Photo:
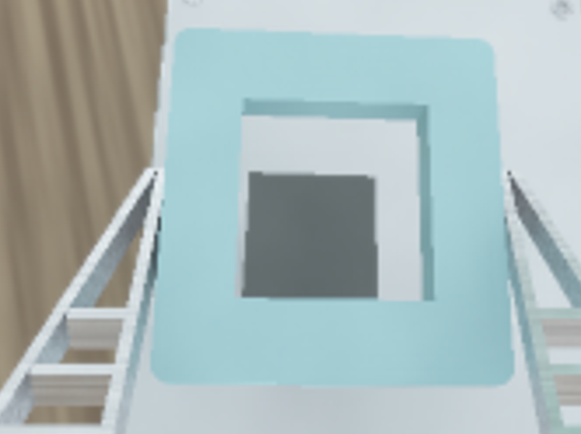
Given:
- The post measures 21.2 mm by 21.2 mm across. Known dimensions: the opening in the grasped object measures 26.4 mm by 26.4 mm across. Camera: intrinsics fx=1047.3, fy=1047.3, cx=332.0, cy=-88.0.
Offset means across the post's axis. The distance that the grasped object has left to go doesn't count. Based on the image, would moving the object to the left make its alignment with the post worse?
No
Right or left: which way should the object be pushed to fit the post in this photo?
It should be pushed to the left.
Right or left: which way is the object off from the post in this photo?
It's off to the right.
